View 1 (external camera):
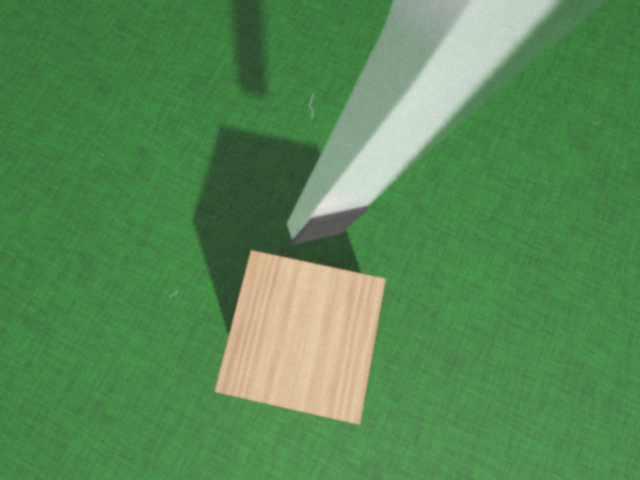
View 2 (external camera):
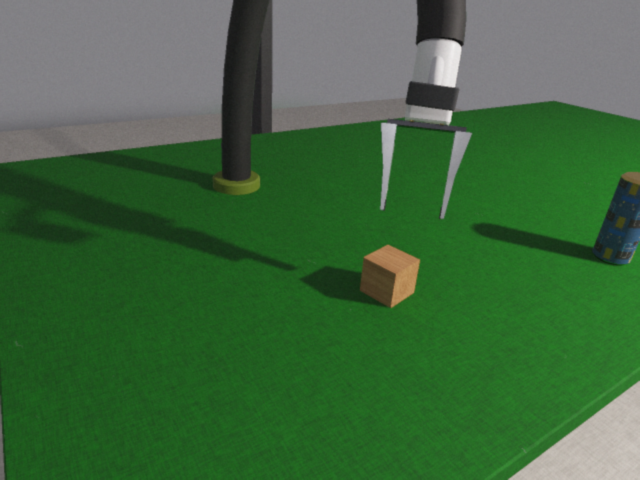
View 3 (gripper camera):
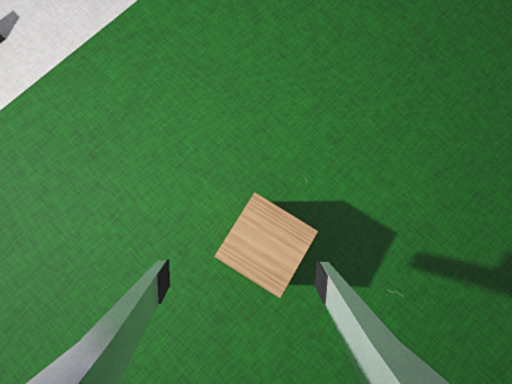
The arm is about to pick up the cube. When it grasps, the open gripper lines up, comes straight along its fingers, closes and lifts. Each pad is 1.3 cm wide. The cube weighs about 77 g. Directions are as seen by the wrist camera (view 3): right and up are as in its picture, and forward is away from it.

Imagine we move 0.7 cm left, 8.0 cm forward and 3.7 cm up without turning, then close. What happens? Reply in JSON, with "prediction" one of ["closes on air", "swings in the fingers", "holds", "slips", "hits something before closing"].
{"prediction": "slips"}

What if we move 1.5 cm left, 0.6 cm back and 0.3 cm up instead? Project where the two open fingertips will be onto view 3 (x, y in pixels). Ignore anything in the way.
(130, 269) and (284, 270)

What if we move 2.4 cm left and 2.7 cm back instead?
(75, 295) and (264, 296)

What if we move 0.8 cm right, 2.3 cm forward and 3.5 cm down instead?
(197, 325) and (321, 325)

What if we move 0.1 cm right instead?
(171, 272) and (317, 273)
